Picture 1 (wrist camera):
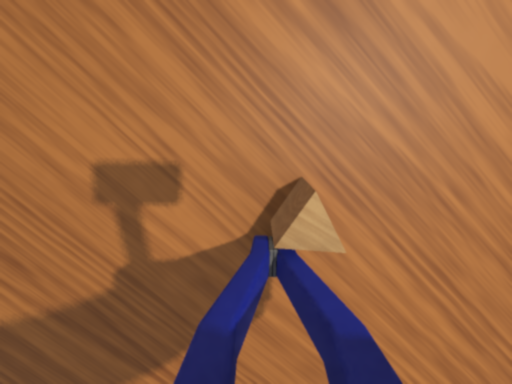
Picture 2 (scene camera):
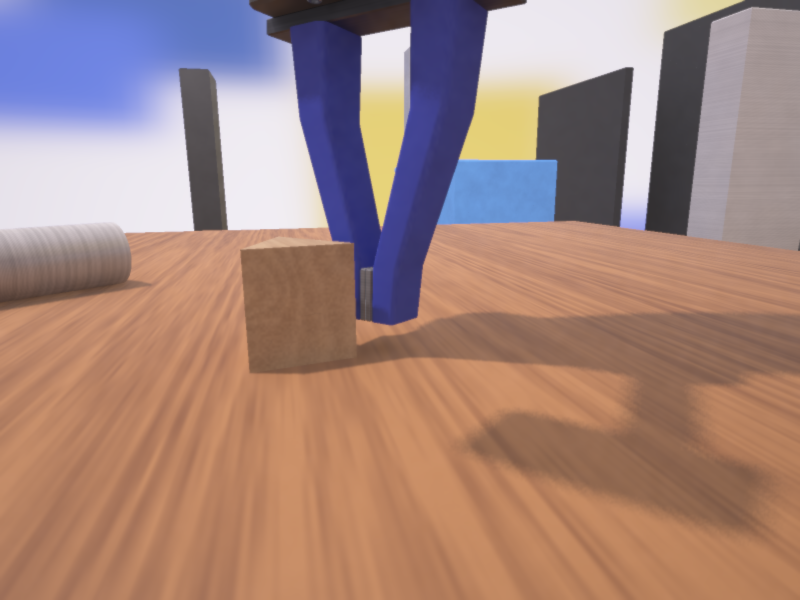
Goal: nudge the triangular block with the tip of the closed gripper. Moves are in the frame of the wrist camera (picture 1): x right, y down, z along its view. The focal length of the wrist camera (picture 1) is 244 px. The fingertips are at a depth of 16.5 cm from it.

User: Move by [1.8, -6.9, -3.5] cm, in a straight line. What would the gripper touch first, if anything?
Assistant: The triangular block
